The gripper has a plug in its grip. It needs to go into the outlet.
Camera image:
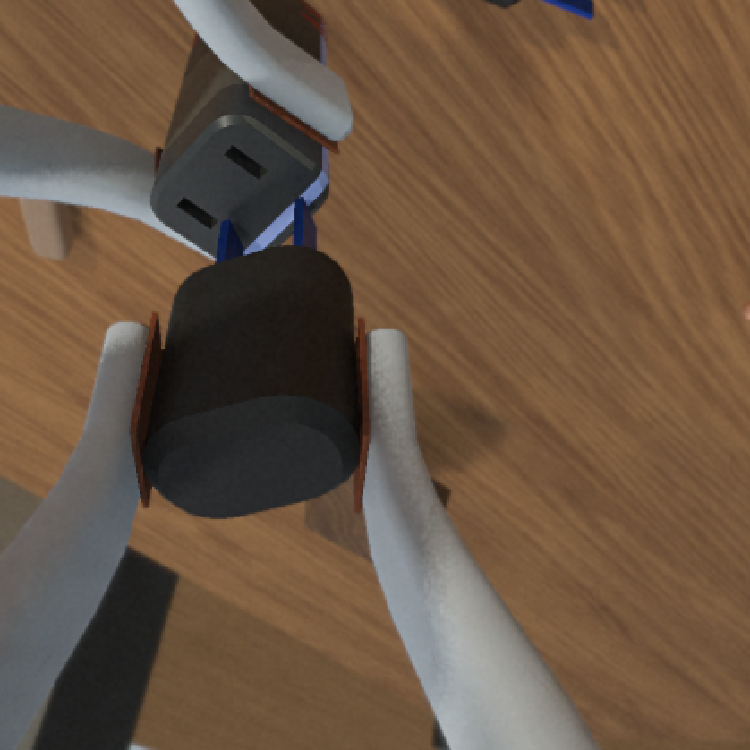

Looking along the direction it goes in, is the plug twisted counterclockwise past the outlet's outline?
No.
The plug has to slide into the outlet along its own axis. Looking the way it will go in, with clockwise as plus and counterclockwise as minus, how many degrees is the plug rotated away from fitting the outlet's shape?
+29°
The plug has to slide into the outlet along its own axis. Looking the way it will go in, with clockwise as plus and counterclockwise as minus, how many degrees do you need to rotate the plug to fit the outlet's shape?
-29°
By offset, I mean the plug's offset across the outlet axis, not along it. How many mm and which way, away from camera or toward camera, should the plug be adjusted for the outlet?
4.9 mm toward the camera.
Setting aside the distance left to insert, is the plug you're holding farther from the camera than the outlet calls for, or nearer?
Farther
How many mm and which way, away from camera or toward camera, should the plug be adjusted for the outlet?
4.9 mm toward the camera.
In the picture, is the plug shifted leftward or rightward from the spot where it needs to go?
It's shifted rightward.
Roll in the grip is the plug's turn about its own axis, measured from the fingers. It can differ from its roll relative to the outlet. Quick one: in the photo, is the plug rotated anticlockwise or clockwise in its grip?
It's rotated anticlockwise in its grip.
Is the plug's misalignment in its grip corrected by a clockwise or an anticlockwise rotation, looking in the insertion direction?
Clockwise
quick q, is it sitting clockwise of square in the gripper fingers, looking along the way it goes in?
no
